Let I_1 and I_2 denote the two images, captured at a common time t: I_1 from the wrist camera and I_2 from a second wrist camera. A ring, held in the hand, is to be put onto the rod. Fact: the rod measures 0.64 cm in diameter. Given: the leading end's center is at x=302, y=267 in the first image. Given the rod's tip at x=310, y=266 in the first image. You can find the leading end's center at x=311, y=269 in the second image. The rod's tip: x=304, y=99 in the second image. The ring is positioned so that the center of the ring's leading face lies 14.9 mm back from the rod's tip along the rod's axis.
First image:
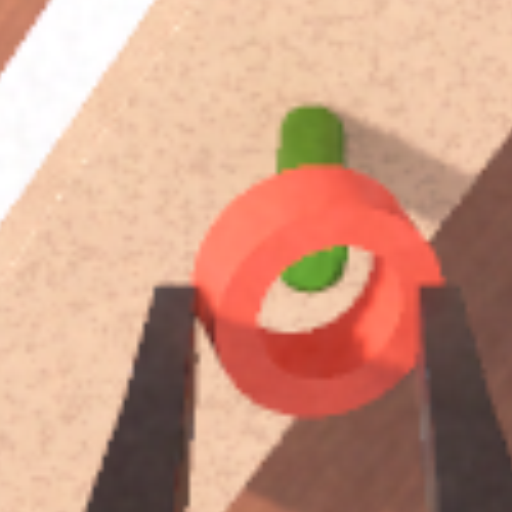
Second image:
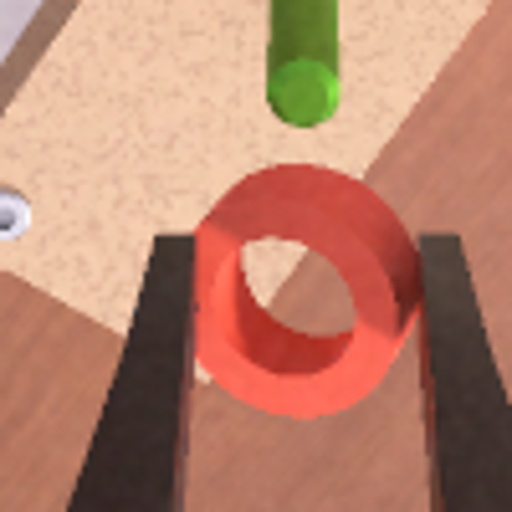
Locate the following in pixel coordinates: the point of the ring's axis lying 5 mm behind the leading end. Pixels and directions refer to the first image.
x=322, y=299

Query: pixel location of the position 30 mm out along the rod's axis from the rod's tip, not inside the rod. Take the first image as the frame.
x=308, y=458

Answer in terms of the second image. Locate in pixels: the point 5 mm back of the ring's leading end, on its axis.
x=292, y=296

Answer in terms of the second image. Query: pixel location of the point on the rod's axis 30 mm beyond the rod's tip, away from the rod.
x=305, y=276

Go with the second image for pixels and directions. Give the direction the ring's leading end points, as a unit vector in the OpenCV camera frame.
[0.31, -0.26, 0.92]

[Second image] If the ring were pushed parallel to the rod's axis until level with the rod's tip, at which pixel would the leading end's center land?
x=310, y=182

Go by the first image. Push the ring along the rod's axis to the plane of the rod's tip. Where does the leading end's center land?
x=303, y=184

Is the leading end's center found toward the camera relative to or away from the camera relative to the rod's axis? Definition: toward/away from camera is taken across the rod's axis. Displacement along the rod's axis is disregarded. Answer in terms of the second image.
away

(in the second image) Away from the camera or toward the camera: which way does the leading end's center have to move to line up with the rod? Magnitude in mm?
toward, 8 mm

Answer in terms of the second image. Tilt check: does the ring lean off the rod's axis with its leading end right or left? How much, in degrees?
right, 18.3 degrees

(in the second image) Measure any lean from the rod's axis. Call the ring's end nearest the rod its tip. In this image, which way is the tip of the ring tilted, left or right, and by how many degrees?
Right, 18.3 degrees

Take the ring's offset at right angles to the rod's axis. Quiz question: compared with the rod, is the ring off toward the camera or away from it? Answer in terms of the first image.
Toward it

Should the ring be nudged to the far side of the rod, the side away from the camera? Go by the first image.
Yes
